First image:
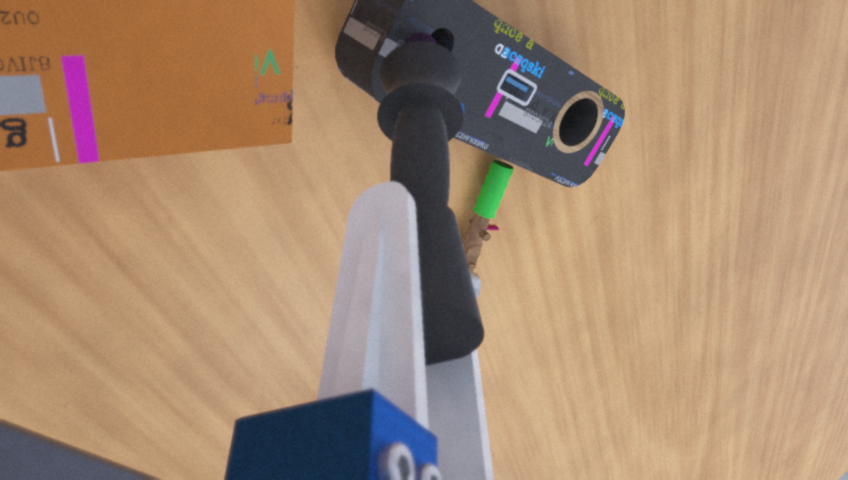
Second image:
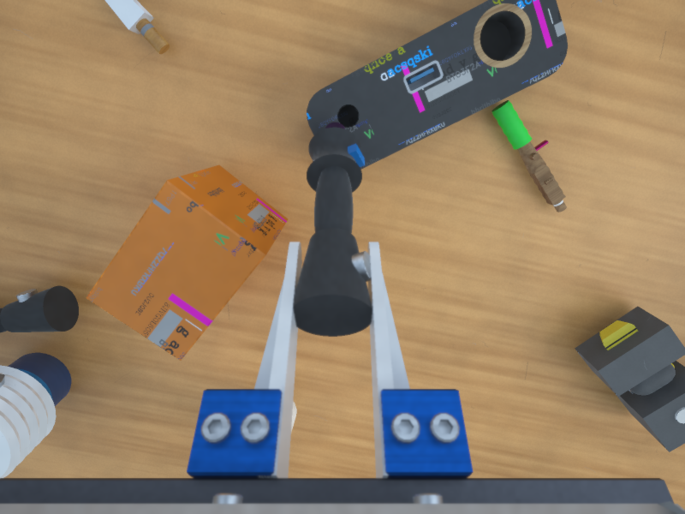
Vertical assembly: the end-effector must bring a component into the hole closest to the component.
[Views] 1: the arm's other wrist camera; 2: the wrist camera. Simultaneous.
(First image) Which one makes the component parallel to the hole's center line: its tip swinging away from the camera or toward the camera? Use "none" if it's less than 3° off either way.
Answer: toward

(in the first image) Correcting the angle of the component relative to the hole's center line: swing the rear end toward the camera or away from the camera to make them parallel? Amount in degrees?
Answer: 17° away

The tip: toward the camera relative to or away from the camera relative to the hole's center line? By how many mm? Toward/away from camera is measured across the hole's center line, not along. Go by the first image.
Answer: 7 mm toward

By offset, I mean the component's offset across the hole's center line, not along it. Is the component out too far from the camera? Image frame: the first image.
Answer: No

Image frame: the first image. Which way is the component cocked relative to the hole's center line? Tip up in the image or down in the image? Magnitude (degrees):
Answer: 31° up

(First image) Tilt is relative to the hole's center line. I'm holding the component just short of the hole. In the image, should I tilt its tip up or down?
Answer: Down
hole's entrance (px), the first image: [440, 44]
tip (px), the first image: [420, 45]
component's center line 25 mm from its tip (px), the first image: [420, 110]
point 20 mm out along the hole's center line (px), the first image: [483, 67]
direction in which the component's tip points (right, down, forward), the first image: [0.00, -0.79, 0.61]
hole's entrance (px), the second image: [348, 116]
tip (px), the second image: [335, 130]
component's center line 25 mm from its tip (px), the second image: [334, 172]
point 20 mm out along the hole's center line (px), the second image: [348, 114]
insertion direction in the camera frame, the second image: [0.01, -0.30, 0.95]
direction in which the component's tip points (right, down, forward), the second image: [0.00, -0.79, 0.61]
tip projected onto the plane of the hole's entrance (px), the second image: [335, 130]
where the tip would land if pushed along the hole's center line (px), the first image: [416, 43]

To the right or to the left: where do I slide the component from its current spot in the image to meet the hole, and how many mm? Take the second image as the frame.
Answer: To the right, 5 mm

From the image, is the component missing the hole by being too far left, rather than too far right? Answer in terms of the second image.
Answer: Yes

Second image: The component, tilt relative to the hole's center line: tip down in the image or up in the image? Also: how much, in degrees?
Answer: 35° up

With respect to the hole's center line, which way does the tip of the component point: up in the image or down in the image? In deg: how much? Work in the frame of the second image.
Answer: 35° up
